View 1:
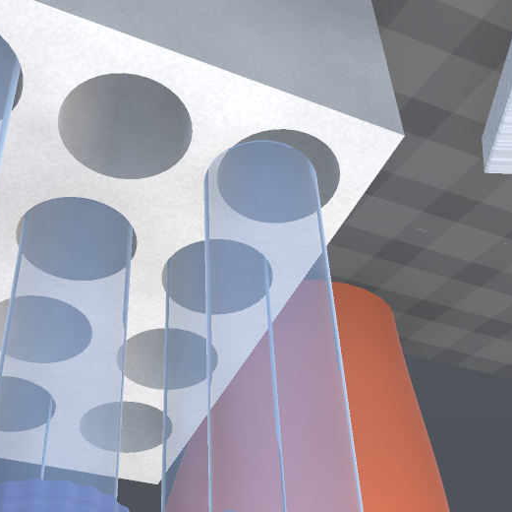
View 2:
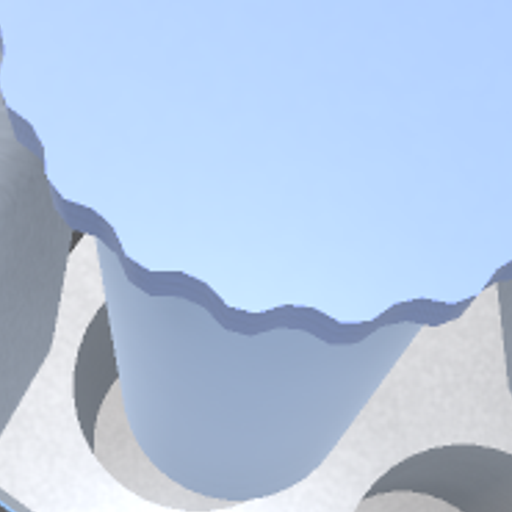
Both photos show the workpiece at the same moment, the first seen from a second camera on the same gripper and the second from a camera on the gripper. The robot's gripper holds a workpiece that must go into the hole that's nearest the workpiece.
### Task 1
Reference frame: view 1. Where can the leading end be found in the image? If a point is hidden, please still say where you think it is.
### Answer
[260, 181]
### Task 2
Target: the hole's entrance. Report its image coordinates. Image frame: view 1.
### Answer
[278, 178]
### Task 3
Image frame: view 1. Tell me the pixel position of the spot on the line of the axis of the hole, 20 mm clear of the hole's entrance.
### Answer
[285, 248]
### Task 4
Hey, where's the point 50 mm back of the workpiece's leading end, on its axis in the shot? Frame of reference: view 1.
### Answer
[275, 379]
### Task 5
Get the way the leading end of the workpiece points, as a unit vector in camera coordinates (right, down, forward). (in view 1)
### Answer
[-0.08, -0.75, 0.66]
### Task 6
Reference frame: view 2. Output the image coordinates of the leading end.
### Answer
[237, 383]
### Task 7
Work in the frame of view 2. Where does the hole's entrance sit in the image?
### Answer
[199, 382]
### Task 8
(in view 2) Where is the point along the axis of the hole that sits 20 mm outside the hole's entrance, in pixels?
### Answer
[202, 353]
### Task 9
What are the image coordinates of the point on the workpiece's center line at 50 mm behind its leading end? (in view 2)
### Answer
[256, 299]
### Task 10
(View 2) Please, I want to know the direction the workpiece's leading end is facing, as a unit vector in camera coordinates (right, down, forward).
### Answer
[-0.05, 0.32, 0.95]
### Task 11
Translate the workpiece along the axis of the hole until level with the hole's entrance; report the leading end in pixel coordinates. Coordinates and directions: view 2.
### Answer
[237, 383]
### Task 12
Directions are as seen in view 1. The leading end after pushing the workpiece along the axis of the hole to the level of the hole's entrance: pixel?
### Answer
[260, 181]
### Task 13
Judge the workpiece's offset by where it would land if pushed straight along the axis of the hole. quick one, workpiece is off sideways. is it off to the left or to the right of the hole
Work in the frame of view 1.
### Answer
to the left
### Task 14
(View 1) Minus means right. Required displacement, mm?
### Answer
-3.8 mm
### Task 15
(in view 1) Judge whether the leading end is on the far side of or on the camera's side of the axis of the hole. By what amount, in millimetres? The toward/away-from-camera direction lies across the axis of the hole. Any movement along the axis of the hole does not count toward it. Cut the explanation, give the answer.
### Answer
Far side, 0.3 mm
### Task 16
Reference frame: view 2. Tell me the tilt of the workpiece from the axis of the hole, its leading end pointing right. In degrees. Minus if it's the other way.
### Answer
0.0
